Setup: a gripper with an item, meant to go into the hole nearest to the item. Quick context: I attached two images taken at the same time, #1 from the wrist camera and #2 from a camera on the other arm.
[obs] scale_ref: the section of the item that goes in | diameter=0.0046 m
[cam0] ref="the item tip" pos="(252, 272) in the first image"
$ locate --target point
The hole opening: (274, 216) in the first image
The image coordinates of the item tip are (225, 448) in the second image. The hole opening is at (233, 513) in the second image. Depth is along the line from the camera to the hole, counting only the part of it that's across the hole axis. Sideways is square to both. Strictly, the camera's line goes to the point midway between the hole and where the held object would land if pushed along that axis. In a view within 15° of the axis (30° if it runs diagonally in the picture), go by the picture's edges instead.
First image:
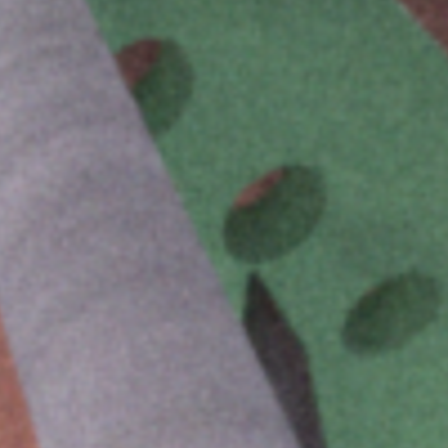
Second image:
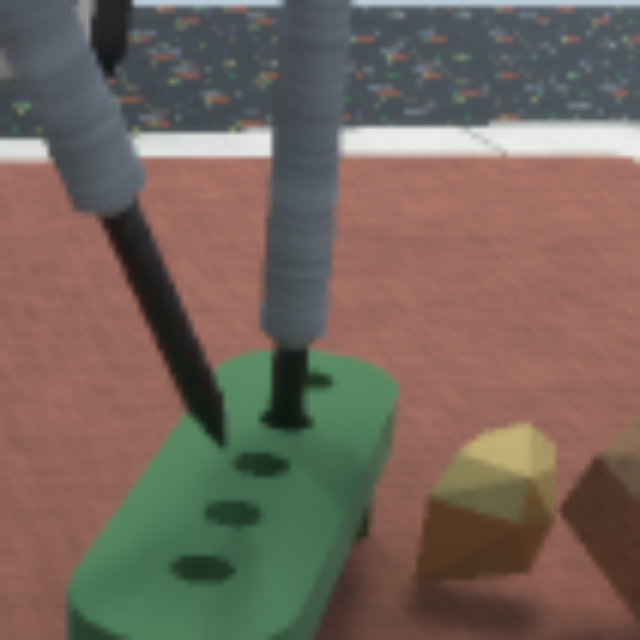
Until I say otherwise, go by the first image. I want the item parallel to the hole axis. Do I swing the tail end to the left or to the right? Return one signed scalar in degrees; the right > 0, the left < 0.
13
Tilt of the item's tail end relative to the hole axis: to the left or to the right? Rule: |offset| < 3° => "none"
left
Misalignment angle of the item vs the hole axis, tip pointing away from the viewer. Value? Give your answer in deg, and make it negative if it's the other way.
-25
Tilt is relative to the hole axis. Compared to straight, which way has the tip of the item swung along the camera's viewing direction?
Toward the camera
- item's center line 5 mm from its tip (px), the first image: (265, 338)
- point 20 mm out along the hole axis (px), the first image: (366, 382)
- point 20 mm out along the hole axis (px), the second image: (243, 354)
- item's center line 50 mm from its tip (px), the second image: (67, 96)
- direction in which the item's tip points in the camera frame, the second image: [0.31, 0.77, 0.55]
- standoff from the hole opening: 6.9 mm
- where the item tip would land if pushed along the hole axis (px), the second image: (221, 501)
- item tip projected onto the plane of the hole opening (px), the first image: (225, 219)
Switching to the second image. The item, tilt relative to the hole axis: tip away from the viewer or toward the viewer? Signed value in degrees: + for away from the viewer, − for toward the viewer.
17
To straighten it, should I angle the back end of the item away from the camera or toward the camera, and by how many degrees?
Away from the camera, 17 degrees
